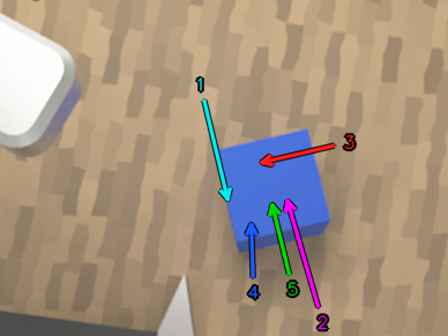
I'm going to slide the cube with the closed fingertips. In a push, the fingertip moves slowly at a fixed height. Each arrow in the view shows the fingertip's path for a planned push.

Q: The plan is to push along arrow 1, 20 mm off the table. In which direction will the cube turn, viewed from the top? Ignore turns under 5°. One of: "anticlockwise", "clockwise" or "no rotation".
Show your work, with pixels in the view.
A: The push goes from [204, 101] to [227, 198].
In the view, it goes mostly down.
The center of mass is at [271, 193].
The push's line passes left of the center of mass.
Pushing down, left of the center of mass, turns it counterclockwise.
Answer: anticlockwise
